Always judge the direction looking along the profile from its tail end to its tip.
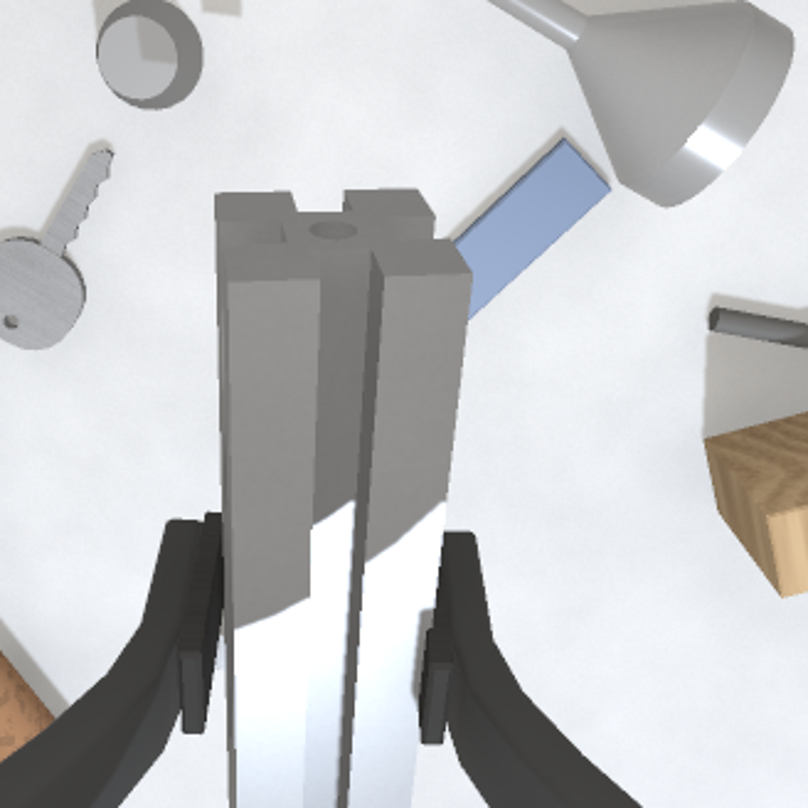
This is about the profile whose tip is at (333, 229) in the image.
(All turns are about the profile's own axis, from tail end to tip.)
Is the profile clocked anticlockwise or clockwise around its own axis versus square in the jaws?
Clockwise

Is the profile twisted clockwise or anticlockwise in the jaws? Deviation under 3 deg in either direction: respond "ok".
Clockwise
